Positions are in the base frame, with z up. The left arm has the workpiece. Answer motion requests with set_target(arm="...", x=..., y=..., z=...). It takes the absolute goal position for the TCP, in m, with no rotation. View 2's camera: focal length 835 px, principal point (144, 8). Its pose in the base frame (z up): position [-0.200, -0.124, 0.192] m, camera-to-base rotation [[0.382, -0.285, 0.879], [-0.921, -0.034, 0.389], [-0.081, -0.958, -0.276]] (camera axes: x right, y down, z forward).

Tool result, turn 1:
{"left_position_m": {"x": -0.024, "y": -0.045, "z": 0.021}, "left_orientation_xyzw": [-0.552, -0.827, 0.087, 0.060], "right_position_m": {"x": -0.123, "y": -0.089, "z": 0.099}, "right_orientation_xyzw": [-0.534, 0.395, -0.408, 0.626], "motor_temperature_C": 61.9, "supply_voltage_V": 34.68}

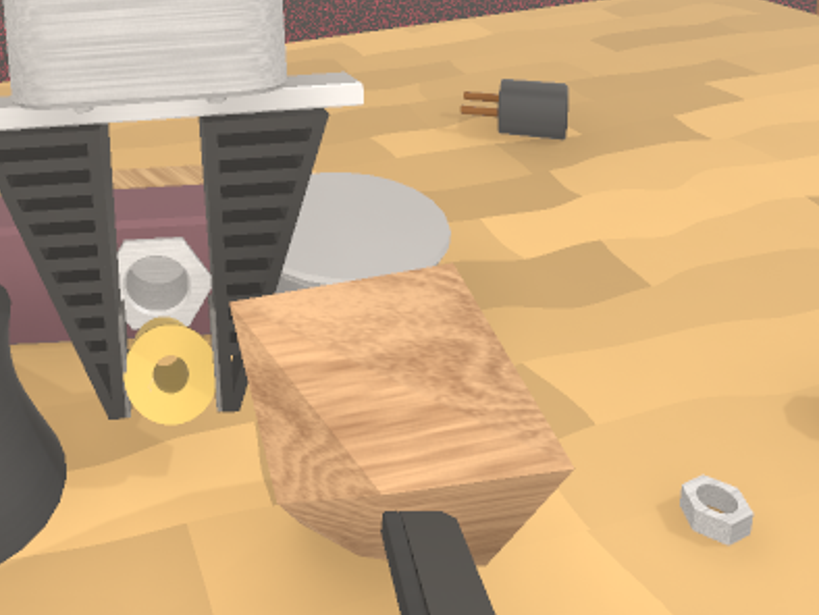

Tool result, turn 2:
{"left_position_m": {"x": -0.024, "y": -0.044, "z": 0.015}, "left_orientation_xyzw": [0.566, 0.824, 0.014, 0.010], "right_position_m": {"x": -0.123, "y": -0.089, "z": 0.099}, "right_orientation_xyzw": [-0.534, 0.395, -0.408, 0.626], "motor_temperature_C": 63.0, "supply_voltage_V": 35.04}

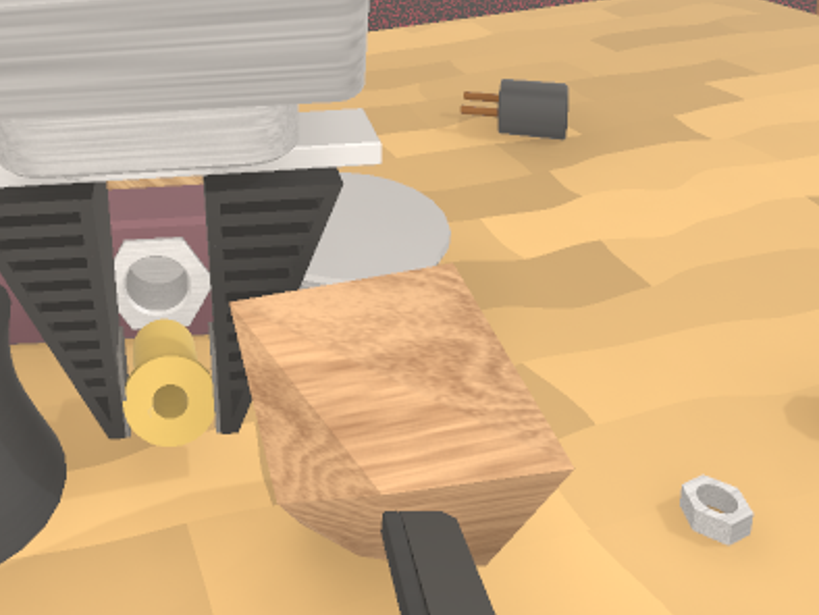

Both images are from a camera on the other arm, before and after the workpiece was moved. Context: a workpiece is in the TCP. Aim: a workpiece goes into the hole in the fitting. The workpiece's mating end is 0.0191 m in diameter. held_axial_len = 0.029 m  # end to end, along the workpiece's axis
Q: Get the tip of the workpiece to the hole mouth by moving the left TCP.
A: set_target(arm="left", x=0.001, y=-0.032, z=0.018)
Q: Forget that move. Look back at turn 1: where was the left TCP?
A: {"x": -0.024, "y": -0.045, "z": 0.021}
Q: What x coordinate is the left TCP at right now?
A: -0.024 m
